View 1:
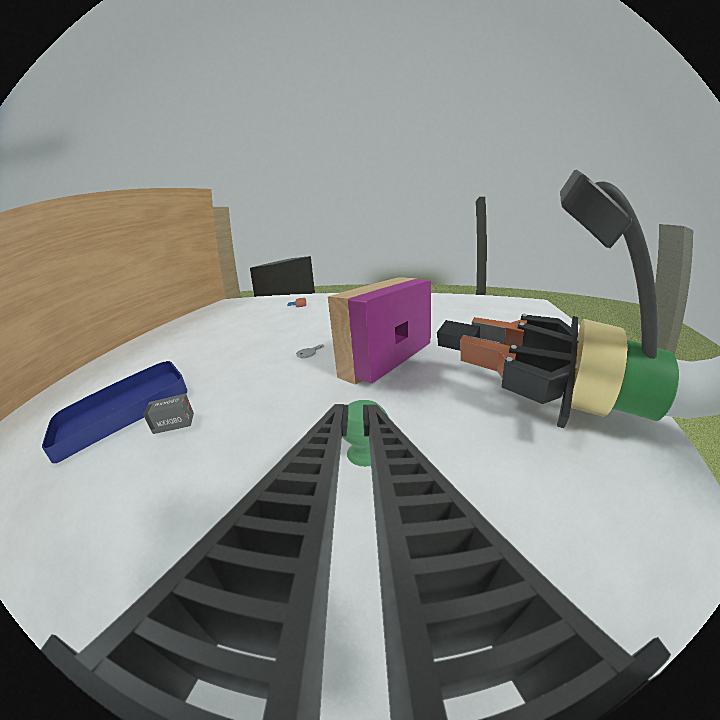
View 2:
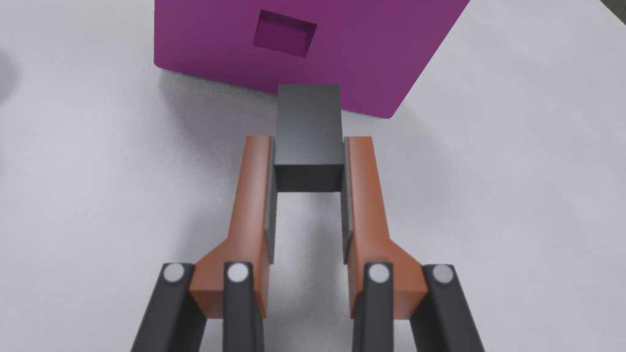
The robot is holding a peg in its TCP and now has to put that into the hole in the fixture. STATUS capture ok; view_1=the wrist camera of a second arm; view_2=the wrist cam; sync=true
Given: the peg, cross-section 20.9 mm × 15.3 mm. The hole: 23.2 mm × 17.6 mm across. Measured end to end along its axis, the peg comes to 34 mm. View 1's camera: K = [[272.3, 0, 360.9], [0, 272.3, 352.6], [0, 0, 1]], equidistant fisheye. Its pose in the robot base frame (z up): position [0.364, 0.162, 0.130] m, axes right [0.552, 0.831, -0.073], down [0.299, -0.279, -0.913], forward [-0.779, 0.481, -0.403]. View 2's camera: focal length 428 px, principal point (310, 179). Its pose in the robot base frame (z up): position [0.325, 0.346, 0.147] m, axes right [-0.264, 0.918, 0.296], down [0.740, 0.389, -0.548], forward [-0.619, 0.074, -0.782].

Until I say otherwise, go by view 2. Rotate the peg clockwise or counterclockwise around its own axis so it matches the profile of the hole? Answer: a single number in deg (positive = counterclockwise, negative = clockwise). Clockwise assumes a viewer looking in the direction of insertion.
-17

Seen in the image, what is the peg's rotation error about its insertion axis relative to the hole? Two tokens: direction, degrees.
anticlockwise 17

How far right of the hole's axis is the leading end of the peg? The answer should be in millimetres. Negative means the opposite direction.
10

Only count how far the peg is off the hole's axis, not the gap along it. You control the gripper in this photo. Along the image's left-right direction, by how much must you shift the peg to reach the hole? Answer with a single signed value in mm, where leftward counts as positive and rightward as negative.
+10 mm

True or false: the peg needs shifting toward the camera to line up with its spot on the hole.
False
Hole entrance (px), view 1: (401, 332)
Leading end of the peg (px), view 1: (442, 332)
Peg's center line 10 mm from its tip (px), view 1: (451, 334)
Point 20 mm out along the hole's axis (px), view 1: (419, 336)
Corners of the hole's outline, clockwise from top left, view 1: (394, 327), (407, 320), (408, 337), (395, 344)
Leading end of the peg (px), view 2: (308, 100)
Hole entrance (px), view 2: (284, 35)
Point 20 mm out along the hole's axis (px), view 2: (282, 67)
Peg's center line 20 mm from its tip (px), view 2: (309, 143)
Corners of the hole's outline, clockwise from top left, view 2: (260, 8), (317, 24), (305, 58), (252, 45)
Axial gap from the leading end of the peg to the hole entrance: 39 mm
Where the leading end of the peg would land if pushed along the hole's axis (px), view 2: (309, 33)
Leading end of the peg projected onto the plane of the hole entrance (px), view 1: (406, 326)

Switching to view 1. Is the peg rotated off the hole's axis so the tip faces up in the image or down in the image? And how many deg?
0°

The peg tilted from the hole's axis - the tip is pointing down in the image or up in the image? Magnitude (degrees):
0°
